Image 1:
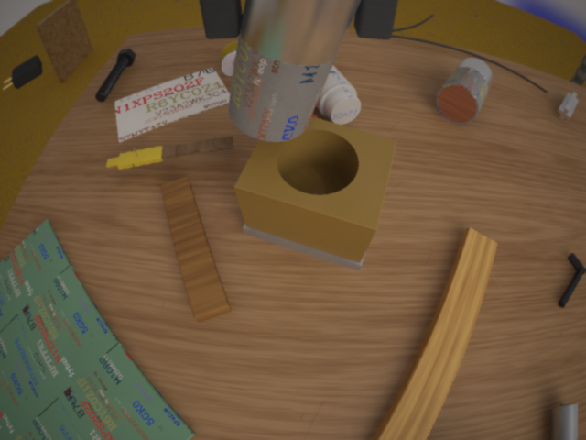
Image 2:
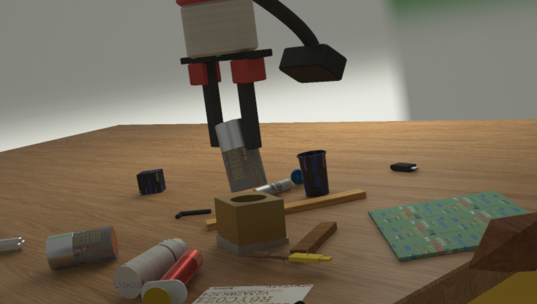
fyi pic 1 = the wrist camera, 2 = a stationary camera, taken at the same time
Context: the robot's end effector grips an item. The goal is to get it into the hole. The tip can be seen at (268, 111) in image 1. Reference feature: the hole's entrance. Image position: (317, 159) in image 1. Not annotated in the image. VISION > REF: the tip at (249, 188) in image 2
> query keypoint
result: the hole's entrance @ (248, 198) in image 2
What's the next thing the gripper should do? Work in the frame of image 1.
Tilt the item's rear end 15 deg left, pivoting on its tip. Shift the item 19.5 mm right and 14.7 mm closer to the camera. Then guide it straight in.
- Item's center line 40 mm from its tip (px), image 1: (293, 26)
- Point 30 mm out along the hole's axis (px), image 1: (322, 105)
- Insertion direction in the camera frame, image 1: [0.01, 0.48, 0.88]
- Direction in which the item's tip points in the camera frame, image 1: [-0.24, 0.47, 0.85]
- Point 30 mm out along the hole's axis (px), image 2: (245, 166)
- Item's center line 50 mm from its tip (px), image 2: (235, 133)
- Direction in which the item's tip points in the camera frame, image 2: [0.25, 0.97, -0.06]
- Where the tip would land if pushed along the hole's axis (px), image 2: (250, 203)
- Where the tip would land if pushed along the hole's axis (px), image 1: (271, 133)
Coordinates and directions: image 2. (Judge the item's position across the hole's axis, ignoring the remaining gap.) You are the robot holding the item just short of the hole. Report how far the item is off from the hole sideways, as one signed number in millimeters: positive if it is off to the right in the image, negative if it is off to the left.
+1.7 mm
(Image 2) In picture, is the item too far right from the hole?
Yes
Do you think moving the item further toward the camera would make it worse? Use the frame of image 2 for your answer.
Yes
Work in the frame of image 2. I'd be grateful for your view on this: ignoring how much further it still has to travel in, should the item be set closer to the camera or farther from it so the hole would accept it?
farther
